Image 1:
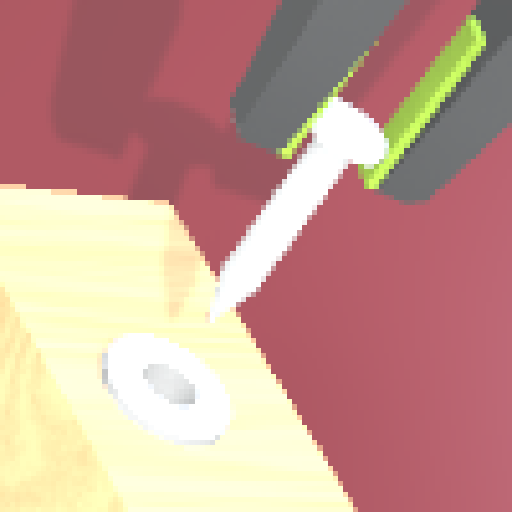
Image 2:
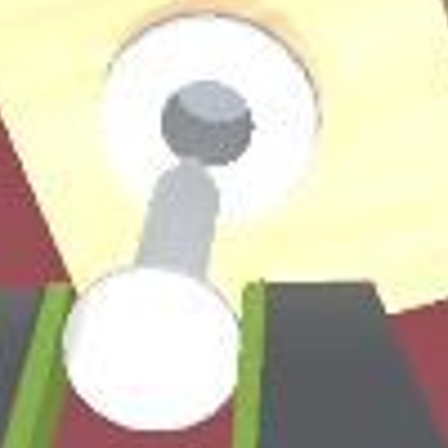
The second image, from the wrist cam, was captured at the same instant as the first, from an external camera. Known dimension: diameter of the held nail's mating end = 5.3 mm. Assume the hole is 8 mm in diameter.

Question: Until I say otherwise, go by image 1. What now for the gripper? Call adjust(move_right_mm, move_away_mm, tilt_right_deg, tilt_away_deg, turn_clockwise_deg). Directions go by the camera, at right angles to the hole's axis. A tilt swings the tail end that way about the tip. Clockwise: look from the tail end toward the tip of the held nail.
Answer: adjust(0.6, -0.6, 0, 0, 0)
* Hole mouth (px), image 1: (170, 384)
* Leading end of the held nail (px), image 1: (208, 321)
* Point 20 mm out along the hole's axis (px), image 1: (248, 273)
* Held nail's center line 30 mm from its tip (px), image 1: (330, 152)
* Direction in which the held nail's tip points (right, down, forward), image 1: [-0.55, 0.75, 0.37]
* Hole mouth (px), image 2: (207, 124)
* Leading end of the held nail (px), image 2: (193, 160)
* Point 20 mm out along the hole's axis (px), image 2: (186, 216)
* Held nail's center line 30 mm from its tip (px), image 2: (159, 323)
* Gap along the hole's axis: 11 mm
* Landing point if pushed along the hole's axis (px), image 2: (204, 115)
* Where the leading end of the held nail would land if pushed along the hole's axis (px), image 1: (168, 379)
